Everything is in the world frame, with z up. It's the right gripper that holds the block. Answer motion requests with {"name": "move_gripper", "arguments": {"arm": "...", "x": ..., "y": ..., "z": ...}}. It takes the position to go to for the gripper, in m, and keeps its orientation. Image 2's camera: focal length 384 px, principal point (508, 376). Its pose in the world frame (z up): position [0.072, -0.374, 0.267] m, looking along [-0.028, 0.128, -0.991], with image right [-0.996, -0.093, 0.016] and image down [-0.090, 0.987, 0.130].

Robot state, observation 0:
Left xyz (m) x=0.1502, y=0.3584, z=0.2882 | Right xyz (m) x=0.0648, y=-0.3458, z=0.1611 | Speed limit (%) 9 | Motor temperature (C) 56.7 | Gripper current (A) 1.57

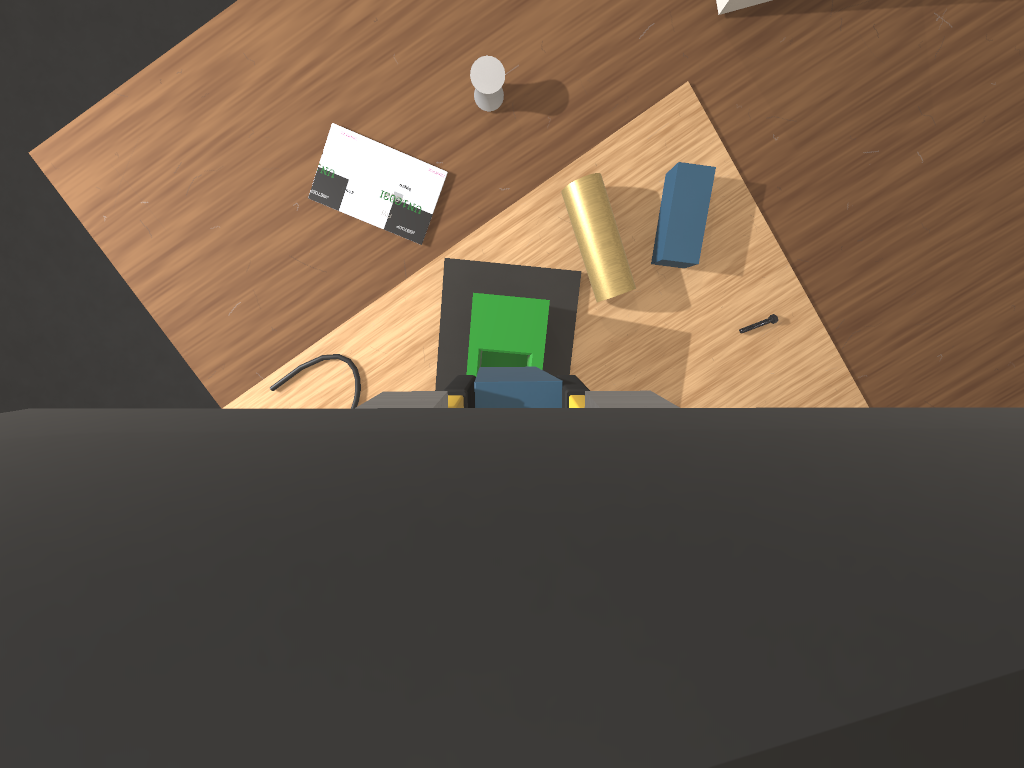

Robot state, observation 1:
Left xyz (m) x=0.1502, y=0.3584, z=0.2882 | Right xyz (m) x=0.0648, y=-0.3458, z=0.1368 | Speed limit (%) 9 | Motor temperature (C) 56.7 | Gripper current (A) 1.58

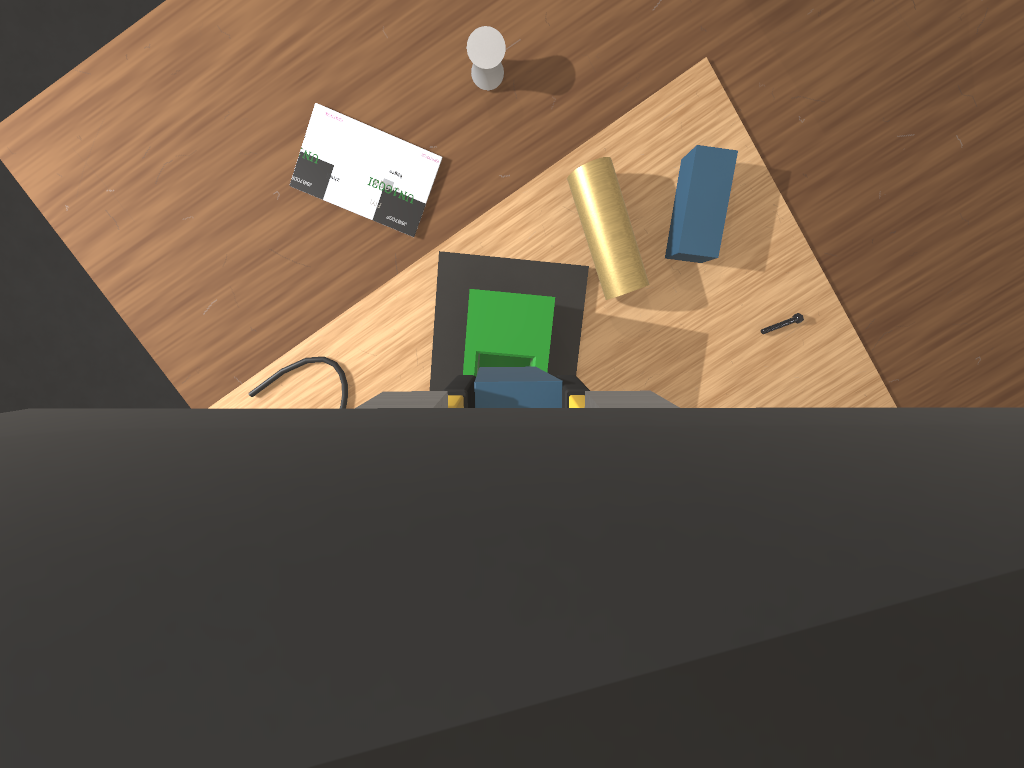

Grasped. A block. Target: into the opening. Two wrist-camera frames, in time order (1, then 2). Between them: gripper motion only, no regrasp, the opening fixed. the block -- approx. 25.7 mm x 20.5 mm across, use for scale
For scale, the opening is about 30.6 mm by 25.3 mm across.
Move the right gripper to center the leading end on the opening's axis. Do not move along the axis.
{"name": "move_gripper", "arguments": {"arm": "right", "x": 0.0665, "y": -0.3453, "z": 0.1368}}
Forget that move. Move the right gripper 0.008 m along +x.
{"name": "move_gripper", "arguments": {"arm": "right", "x": 0.0728, "y": -0.3458, "z": 0.1368}}
